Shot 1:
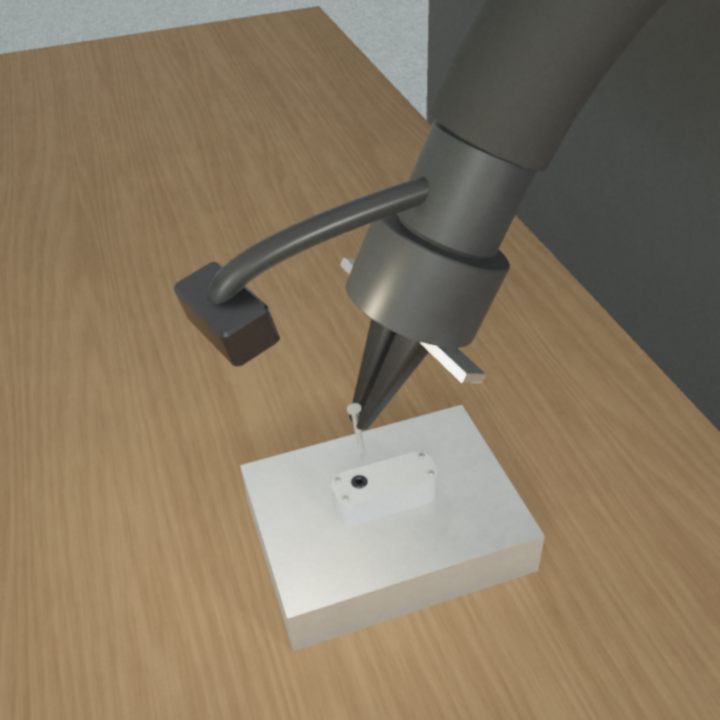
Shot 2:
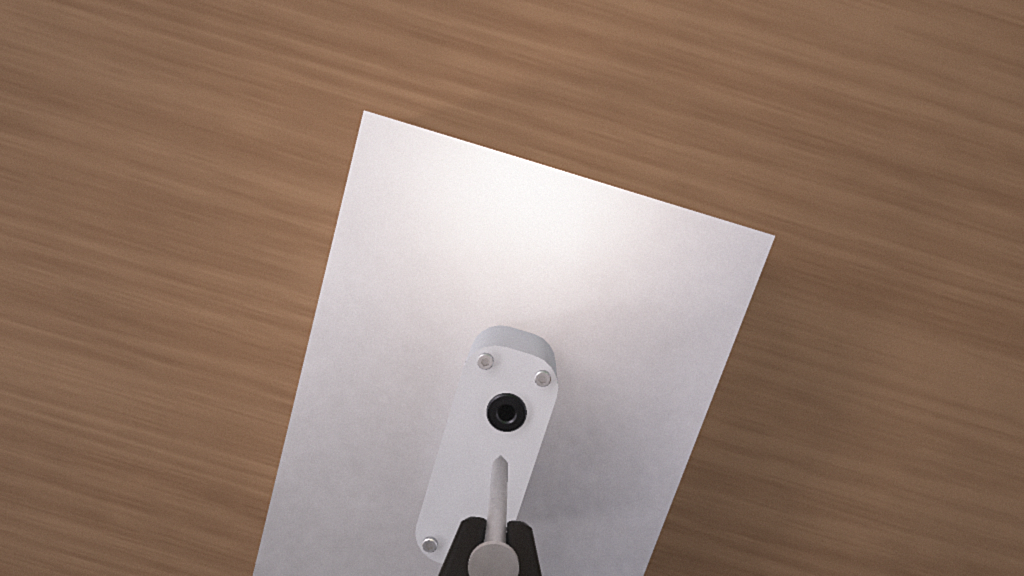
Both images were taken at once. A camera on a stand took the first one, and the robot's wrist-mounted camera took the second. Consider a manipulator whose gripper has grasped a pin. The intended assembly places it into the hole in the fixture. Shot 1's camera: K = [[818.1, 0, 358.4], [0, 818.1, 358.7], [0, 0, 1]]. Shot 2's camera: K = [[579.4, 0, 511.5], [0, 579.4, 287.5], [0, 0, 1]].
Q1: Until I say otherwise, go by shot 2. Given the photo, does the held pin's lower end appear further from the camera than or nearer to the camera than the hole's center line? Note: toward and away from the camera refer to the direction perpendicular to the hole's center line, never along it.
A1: further
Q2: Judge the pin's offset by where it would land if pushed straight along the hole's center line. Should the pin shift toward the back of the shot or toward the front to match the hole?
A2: Toward the front
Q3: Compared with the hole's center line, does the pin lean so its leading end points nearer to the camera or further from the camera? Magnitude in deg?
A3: 5° further
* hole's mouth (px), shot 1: (359, 480)
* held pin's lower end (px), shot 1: (363, 460)
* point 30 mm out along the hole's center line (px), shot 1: (357, 450)
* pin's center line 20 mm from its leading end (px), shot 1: (359, 439)
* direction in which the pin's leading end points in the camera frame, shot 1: [0.12, 0.73, 0.67]
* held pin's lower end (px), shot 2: (500, 456)
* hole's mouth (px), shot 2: (506, 413)
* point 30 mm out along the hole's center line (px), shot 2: (500, 465)
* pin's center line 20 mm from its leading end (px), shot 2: (498, 492)
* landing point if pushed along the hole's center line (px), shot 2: (504, 426)
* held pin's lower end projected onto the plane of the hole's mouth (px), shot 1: (364, 478)
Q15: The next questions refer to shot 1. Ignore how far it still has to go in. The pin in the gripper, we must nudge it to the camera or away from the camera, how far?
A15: To the camera, 1.6 mm.
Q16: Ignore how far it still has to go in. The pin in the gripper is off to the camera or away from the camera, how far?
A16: Away from the camera, 1.6 mm.
